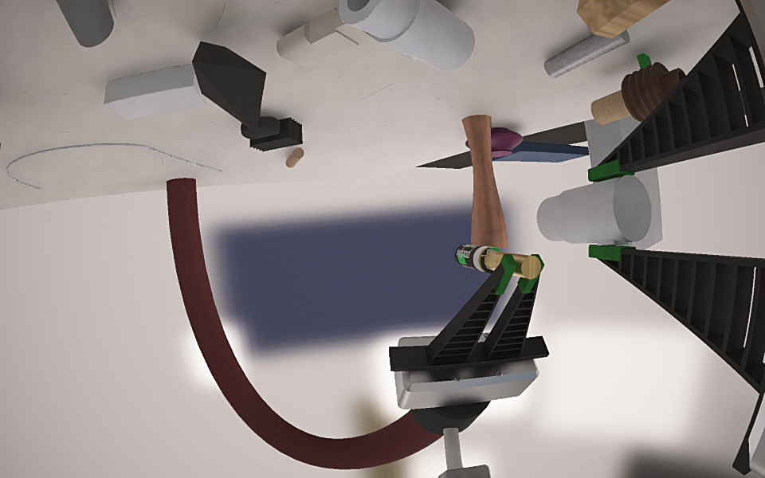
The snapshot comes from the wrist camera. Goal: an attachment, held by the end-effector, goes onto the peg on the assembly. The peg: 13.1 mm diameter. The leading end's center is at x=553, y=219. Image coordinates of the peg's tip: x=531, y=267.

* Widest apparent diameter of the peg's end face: 24 px
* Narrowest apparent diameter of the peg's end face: 19 px
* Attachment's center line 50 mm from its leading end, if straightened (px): x=616, y=215
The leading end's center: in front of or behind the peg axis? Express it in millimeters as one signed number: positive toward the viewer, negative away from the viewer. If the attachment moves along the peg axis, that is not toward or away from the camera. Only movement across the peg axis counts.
-11
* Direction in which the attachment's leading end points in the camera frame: [-0.15, 0.03, 0.99]
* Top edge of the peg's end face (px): x=532, y=255
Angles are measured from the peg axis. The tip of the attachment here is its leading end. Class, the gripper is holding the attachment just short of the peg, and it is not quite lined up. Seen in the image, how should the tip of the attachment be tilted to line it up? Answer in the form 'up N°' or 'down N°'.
up 3°
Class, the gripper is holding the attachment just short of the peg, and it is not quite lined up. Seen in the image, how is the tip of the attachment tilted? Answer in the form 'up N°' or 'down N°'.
down 3°
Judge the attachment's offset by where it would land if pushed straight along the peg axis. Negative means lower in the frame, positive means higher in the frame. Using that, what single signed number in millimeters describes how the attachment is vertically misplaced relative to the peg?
+27 mm
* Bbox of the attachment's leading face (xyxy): [536, 197, 570, 241]
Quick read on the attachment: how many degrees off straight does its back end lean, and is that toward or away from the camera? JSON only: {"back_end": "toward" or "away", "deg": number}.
{"back_end": "away", "deg": 2}
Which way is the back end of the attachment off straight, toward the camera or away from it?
Away from the camera, by 2°.
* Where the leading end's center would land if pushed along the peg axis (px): x=550, y=219
